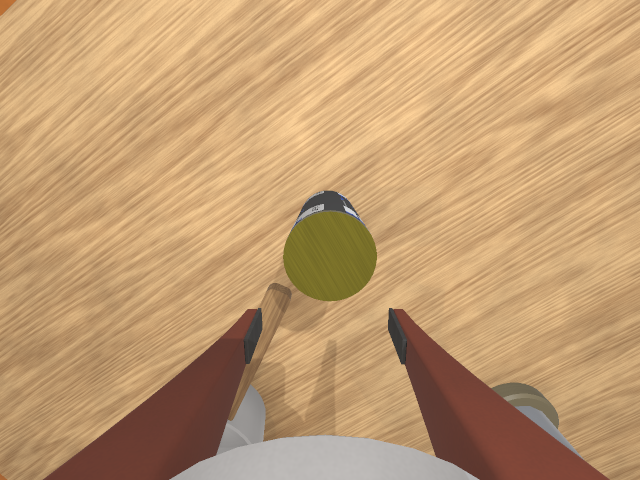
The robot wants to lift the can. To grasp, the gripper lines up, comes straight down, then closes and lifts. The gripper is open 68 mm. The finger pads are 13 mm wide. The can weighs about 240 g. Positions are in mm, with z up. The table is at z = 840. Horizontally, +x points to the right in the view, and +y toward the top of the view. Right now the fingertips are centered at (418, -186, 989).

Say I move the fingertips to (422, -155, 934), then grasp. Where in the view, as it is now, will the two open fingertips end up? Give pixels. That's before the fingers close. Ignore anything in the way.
(280, 238) and (379, 237)

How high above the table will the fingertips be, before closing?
94 mm

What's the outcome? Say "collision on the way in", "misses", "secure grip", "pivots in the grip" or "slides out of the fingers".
secure grip
